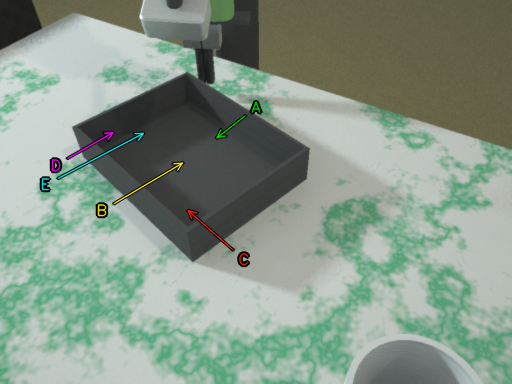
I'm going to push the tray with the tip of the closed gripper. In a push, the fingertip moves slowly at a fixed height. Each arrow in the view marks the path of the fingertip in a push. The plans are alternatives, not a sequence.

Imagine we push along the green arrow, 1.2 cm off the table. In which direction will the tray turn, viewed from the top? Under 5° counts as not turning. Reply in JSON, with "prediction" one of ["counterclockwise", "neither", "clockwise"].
{"prediction": "neither"}

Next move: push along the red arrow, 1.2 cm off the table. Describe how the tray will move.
It slides, and turns clockwise by about 10° (seen from above).

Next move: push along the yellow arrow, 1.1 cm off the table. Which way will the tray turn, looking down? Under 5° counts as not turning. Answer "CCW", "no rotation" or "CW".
no rotation
